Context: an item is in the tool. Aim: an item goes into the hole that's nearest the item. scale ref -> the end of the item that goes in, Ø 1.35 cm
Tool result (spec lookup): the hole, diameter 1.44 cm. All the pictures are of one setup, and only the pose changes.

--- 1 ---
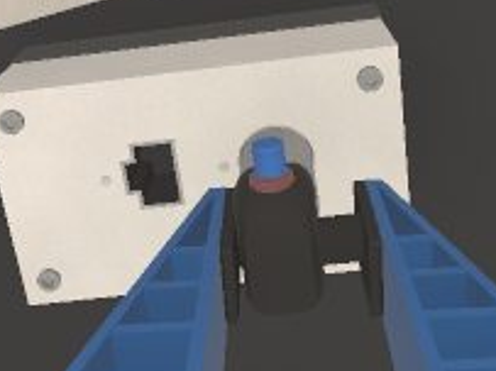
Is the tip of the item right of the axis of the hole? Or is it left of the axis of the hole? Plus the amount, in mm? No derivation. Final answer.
0.0 mm
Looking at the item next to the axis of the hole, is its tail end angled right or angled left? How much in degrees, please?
0 deg
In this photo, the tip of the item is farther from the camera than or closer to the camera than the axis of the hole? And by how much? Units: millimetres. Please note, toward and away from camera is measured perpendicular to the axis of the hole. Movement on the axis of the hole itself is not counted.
Closer, 0.3 mm
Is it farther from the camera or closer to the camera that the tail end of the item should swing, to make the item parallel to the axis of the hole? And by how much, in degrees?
0 deg
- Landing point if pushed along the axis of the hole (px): (276, 159)
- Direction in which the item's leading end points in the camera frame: [0.02, -0.33, 0.95]

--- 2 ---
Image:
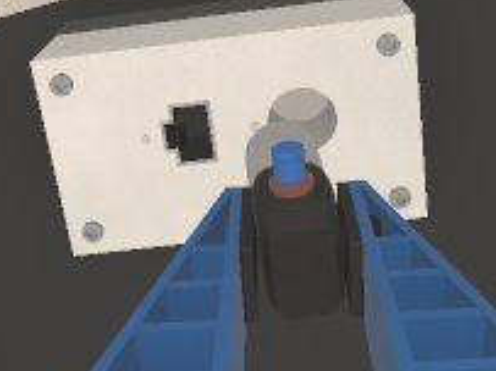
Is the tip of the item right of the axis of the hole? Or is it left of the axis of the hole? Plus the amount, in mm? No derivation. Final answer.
Left, 4.8 mm
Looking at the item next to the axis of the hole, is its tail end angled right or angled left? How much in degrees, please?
Right, 3 deg
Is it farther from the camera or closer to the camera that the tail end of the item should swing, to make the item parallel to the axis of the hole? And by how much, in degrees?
Closer, 4 deg
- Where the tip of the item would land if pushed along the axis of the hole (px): (279, 122)
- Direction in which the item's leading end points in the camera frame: [-0.05, -0.38, 0.93]
